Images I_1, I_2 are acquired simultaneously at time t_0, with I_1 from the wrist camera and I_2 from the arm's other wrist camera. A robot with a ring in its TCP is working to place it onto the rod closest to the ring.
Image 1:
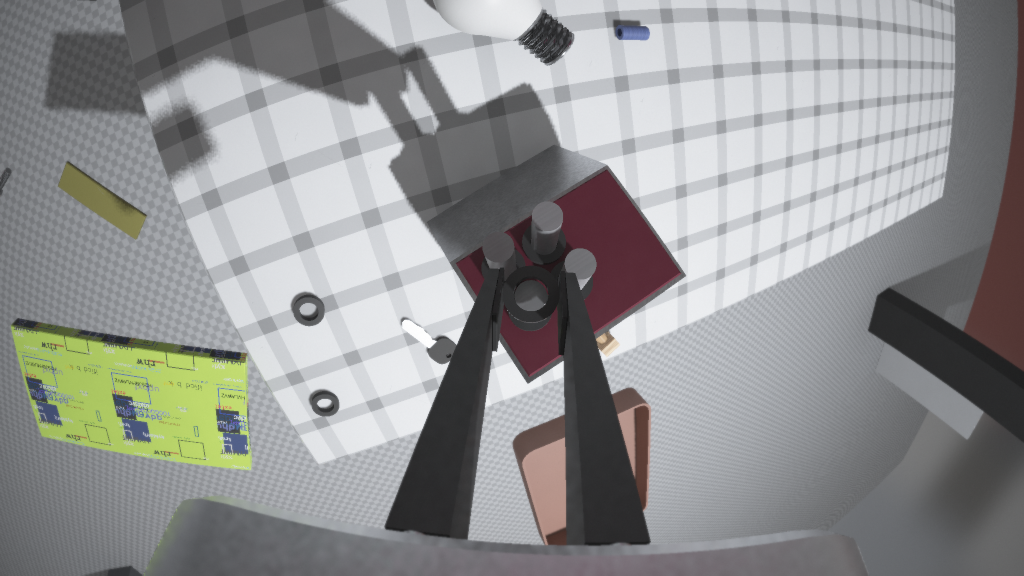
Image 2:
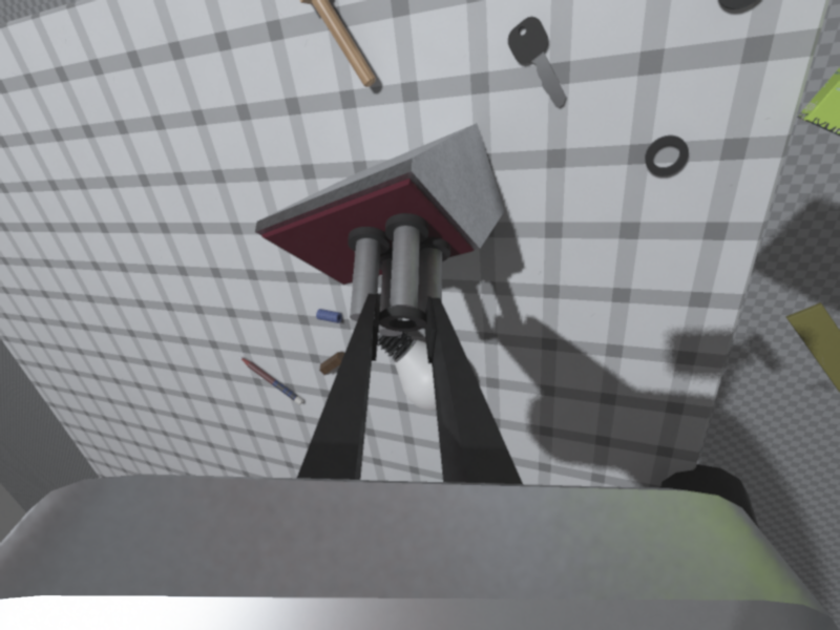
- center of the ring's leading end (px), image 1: (531, 295)

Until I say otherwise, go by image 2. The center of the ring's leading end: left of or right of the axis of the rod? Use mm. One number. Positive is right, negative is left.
0.0
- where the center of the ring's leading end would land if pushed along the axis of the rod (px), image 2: (403, 309)
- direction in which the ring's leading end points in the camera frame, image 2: [0.03, -0.93, 0.37]
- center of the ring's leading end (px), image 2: (403, 314)
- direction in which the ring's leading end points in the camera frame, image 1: [0.01, 0.15, 0.99]
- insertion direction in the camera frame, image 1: [0.01, 0.15, 0.99]
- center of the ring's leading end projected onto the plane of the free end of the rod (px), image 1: (531, 296)
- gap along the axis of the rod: 2.6 mm
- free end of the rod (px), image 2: (403, 309)
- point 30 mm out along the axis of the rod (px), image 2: (400, 374)

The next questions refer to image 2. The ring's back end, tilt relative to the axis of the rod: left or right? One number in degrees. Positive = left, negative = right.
0.0
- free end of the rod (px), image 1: (530, 296)
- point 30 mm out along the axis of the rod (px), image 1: (531, 283)
